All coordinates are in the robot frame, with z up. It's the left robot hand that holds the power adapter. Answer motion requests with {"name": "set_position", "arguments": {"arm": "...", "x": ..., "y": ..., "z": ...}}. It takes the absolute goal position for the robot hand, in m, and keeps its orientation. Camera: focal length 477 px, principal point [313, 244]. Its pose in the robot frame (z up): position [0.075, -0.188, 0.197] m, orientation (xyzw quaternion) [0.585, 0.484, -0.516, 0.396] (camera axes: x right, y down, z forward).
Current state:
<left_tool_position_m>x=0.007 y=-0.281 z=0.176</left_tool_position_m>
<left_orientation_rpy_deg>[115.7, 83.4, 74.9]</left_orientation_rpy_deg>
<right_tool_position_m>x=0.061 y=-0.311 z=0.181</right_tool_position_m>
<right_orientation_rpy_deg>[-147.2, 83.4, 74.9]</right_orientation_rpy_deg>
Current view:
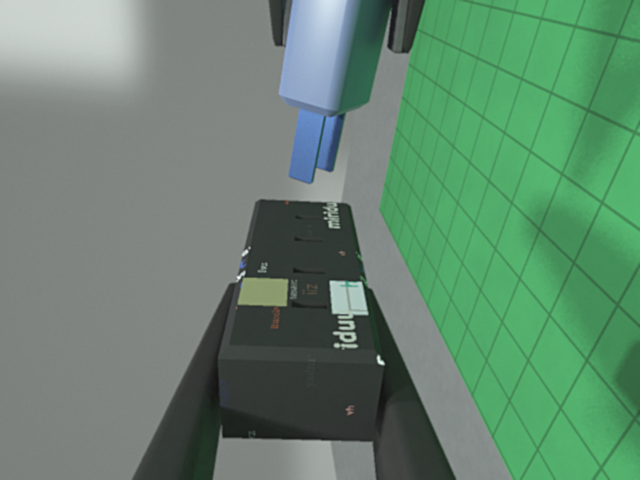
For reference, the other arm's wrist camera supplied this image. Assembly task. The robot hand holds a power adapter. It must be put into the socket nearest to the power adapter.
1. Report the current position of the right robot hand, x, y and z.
x=0.061 y=-0.311 z=0.181
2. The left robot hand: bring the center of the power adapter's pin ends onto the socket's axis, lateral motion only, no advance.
{"name": "set_position", "arguments": {"arm": "left", "x": 0.011, "y": -0.276, "z": 0.177}}
